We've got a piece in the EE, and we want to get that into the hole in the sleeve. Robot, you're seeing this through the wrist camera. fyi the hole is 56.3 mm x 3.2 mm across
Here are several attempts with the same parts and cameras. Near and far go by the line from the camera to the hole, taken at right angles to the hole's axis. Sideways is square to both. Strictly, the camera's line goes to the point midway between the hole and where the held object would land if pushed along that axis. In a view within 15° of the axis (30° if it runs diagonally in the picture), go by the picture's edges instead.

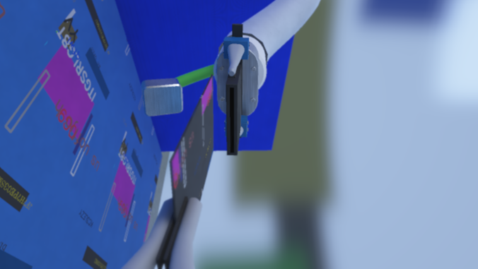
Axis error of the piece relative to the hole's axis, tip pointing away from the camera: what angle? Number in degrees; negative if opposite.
0

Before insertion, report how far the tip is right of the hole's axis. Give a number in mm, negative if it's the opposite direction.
-14.1

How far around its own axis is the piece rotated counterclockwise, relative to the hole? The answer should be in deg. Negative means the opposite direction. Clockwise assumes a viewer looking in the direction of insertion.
-2

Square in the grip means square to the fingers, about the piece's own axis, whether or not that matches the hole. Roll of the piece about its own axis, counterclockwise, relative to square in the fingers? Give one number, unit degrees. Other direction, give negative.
-3

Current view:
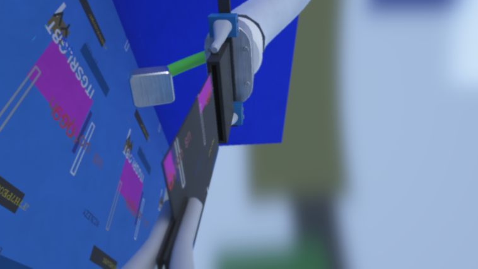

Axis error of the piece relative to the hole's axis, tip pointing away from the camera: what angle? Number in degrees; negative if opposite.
0

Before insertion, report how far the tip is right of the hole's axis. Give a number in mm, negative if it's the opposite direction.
-0.1

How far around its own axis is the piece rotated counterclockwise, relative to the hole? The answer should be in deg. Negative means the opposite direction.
0

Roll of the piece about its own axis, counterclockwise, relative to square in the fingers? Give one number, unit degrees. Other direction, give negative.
2

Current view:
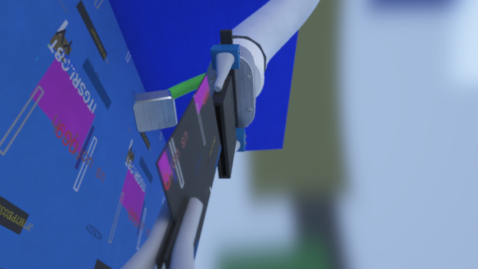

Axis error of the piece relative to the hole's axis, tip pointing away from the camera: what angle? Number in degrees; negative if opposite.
0

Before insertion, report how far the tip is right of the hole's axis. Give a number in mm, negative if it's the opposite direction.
-9.6

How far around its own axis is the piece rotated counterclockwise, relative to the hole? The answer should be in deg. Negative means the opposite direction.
3

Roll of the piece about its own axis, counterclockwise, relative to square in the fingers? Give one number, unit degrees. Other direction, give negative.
6

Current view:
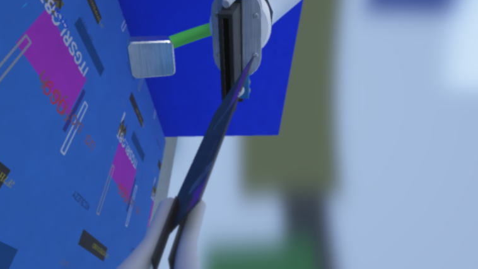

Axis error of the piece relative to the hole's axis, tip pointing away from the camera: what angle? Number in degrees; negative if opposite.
-16

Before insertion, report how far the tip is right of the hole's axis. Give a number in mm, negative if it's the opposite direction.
6.6

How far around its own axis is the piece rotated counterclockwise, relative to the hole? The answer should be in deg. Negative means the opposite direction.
-30

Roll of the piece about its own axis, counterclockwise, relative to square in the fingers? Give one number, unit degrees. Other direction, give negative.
-29

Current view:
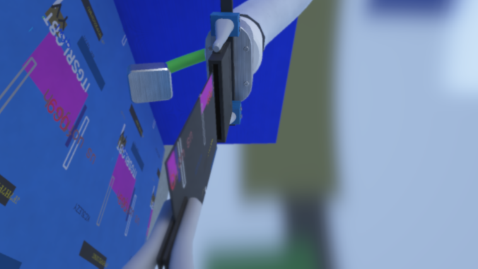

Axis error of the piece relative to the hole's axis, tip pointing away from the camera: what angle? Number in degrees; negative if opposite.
0

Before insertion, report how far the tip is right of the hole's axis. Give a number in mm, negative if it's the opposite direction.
0.0

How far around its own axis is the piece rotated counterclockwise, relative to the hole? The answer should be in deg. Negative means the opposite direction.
0

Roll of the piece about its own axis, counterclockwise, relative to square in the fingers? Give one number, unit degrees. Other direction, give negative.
0

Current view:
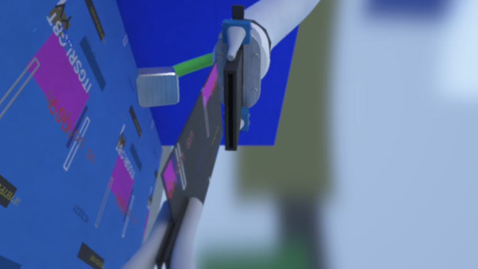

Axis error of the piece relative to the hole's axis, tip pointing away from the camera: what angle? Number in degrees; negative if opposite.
-8

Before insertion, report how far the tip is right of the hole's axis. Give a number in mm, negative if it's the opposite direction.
-8.9

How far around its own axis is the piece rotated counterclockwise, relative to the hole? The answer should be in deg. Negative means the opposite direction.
1

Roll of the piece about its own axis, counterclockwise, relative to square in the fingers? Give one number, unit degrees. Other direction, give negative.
0

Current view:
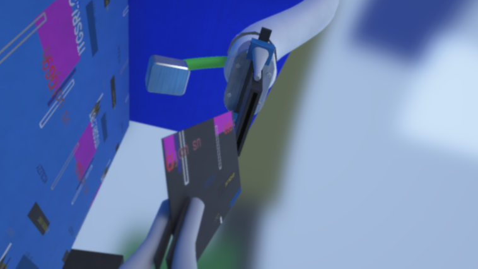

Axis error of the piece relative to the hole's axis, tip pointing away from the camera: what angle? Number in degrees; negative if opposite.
19

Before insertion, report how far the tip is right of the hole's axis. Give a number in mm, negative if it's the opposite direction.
-3.3

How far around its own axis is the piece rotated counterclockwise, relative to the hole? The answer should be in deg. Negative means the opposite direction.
25

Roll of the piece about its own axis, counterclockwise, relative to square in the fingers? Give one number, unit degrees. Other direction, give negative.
6

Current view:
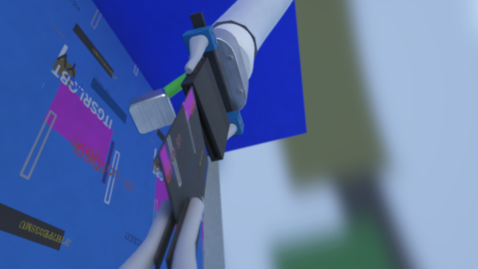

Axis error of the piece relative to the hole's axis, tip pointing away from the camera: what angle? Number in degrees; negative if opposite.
10

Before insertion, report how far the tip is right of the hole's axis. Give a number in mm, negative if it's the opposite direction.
-1.5

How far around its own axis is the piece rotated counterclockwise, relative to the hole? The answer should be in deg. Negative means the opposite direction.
-7

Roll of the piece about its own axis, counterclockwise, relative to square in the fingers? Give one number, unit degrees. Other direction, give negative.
8
